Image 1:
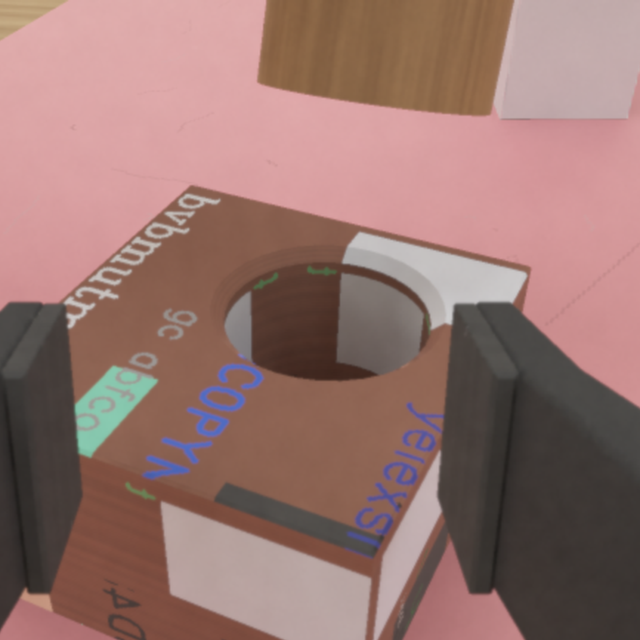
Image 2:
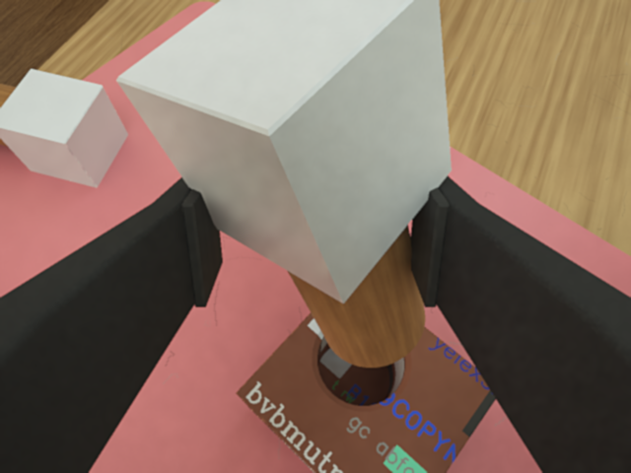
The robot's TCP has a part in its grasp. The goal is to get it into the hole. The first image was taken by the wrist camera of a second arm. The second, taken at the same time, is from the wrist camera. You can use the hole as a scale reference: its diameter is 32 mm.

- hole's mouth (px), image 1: (327, 307)
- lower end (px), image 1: (373, 97)
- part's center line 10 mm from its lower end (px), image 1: (386, 15)
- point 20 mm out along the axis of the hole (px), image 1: (333, 188)
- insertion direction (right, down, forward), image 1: [0.01, 0.74, 0.67]
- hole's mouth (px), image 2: (361, 358)
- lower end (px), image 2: (373, 318)
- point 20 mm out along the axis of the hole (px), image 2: (368, 345)
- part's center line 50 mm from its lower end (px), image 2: (333, 209)
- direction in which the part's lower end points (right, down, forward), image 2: [0.27, 0.61, 0.74]
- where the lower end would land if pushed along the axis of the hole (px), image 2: (362, 344)
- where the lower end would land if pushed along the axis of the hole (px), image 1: (358, 303)
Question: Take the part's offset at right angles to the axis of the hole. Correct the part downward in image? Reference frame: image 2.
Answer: Yes
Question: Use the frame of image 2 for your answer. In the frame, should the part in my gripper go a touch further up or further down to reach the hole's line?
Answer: down
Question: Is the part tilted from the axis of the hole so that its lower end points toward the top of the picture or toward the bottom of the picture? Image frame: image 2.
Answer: down
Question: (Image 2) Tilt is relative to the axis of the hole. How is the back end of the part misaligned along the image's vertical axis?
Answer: Tilted up
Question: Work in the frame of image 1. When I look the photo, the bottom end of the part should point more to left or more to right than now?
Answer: right
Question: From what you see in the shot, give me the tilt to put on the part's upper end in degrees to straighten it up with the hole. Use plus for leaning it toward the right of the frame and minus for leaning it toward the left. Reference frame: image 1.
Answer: -6°
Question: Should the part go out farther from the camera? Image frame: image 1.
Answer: No
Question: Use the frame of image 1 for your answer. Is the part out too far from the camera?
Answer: Yes
